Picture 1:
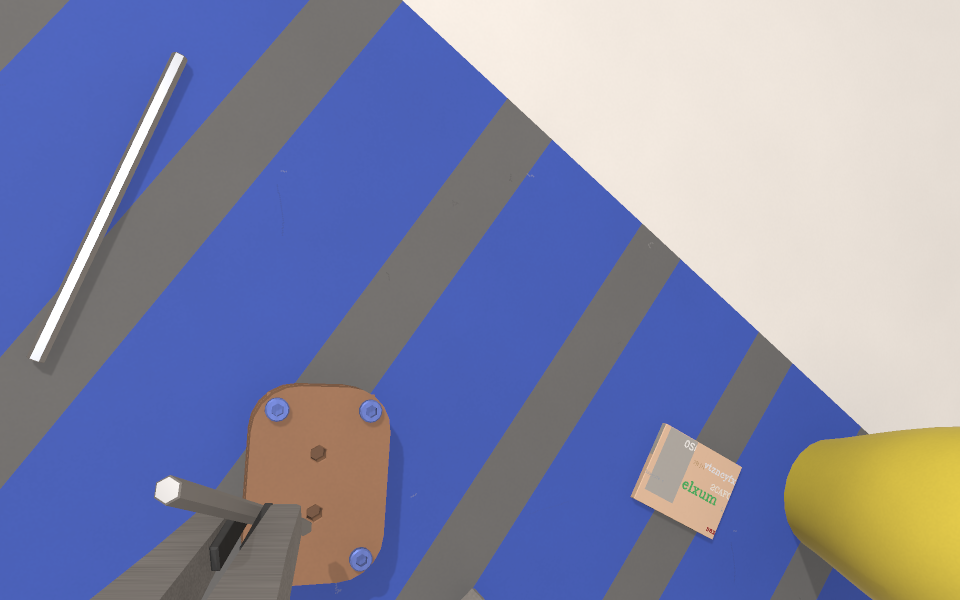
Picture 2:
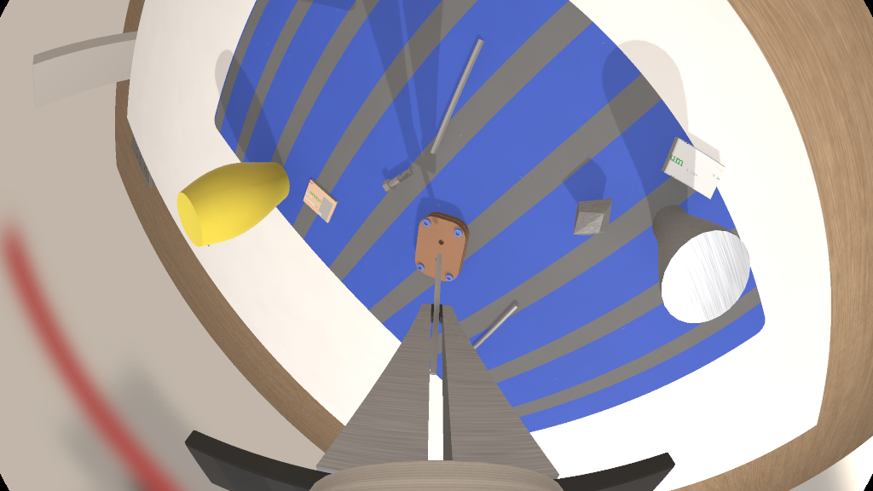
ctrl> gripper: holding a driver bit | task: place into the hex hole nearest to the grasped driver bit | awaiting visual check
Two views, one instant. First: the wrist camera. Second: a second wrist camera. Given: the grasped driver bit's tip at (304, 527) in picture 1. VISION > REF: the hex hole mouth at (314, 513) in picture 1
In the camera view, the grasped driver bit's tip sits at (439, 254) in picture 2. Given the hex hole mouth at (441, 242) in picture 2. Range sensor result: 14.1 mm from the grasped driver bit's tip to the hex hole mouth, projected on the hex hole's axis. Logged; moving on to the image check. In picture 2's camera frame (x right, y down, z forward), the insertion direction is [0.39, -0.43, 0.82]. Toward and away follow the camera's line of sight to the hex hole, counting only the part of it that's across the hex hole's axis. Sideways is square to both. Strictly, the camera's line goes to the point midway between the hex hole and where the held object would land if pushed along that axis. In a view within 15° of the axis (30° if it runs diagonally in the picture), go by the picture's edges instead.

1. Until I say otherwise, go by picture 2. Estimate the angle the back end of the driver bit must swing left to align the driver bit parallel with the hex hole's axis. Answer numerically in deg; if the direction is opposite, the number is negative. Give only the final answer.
28
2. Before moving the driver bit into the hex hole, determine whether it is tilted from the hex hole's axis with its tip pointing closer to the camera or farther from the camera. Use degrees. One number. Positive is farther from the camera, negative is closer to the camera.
-8
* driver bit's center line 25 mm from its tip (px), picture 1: (274, 519)
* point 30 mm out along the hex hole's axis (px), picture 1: (339, 551)
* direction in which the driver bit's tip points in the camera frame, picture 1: [0.00, 0.35, 0.94]
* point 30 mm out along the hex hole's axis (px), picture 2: (421, 263)
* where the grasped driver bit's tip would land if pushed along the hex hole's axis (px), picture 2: (447, 245)
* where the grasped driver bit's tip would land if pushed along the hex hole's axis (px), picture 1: (295, 511)
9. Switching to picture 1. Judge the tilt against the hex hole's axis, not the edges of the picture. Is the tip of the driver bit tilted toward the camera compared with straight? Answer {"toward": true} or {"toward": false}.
{"toward": false}
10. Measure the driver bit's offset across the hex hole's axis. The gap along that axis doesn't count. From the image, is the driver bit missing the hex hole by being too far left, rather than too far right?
Yes
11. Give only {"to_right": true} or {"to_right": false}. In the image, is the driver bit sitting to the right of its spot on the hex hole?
{"to_right": false}
